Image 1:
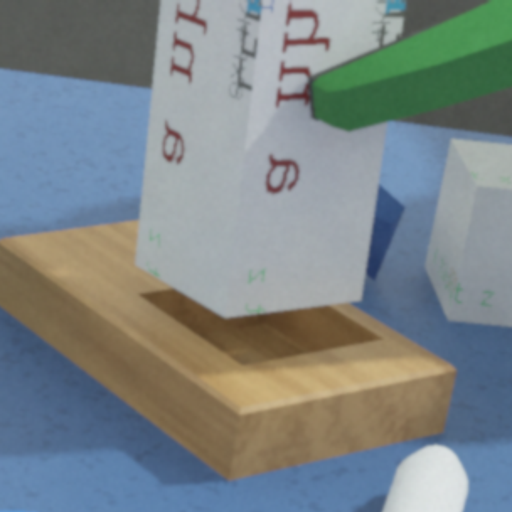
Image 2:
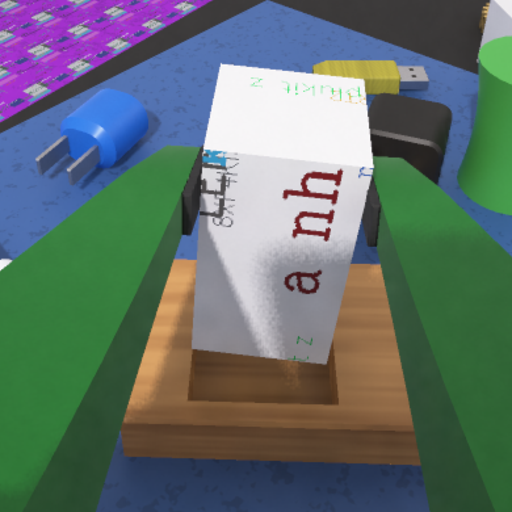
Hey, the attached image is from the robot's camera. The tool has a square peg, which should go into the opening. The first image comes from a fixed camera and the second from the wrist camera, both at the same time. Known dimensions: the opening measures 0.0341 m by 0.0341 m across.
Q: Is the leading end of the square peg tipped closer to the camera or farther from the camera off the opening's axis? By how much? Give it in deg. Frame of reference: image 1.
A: Closer, 3.8°
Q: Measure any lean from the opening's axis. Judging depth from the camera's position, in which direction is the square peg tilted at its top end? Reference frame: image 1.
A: Away from the camera's position
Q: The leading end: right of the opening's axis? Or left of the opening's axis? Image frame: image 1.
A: Left
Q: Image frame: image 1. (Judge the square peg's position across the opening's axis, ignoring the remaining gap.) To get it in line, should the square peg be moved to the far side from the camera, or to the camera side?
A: To the far side from the camera, 3.5 mm.
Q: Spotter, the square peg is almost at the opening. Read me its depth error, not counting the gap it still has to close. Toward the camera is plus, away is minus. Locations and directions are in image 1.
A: +3.5 mm
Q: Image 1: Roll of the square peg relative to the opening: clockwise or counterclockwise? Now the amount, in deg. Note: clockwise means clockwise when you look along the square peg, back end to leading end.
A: Clockwise, 2.9°
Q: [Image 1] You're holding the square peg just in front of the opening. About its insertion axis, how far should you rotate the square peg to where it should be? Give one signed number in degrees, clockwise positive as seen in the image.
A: -2.9°
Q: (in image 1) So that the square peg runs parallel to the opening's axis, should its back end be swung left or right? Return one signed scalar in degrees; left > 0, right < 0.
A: -1.9
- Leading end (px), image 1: [246, 282]
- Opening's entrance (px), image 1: [259, 316]
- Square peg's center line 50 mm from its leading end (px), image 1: [279, 16]
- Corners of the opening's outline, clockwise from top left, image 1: [136, 294], [274, 272], [384, 339], [242, 365]
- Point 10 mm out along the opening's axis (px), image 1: [267, 268]
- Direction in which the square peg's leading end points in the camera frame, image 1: [-0.08, 0.91, 0.40]
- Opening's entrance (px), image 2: [263, 342]
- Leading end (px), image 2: [262, 304]
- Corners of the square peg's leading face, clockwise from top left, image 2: [207, 252], [324, 266], [326, 364], [191, 348]
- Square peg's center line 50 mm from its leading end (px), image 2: [286, 138]
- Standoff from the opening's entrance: 7.9 mm
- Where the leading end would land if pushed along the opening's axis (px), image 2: [261, 326]
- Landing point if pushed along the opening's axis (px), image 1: [240, 320]
